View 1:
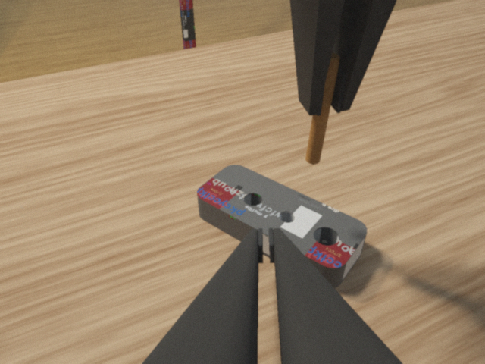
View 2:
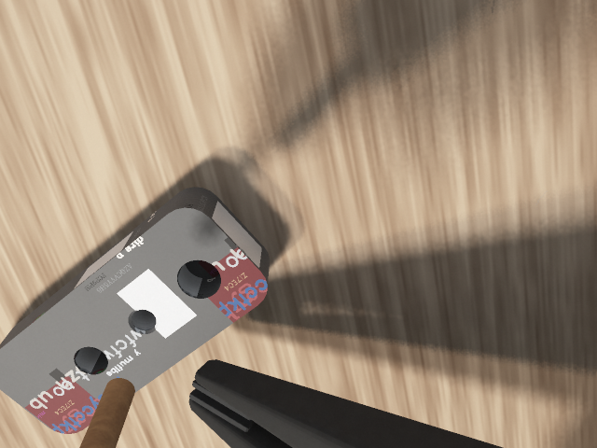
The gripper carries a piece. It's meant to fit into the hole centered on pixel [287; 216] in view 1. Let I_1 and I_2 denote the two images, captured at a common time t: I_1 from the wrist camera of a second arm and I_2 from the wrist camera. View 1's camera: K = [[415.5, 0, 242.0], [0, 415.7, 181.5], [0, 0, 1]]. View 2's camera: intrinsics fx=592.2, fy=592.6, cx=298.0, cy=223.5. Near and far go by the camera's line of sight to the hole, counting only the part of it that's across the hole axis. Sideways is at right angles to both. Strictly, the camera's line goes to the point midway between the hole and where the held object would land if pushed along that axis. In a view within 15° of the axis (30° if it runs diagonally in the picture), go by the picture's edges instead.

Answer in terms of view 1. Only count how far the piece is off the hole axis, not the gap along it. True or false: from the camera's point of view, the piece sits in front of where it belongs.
True

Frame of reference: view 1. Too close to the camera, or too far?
Too close.

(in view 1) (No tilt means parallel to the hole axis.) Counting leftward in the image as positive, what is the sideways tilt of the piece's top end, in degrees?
-2°

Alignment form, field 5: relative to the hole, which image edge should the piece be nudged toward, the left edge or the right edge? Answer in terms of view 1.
Left edge

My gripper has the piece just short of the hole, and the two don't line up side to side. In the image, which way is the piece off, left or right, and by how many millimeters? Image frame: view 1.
Right, 7.7 mm

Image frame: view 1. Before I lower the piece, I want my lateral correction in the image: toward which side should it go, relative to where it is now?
The left.
